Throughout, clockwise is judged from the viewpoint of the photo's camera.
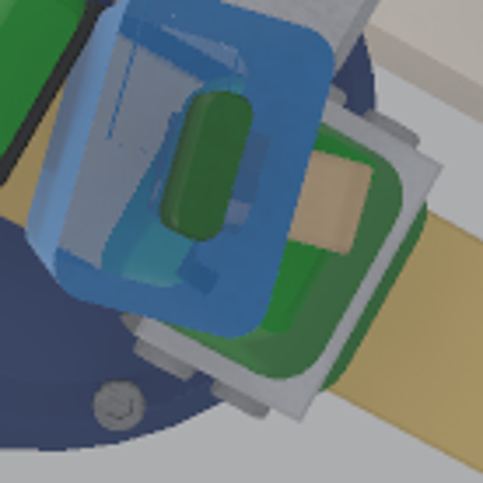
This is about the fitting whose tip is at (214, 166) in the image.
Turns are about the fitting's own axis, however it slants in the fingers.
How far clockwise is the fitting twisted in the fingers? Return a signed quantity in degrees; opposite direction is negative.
-14
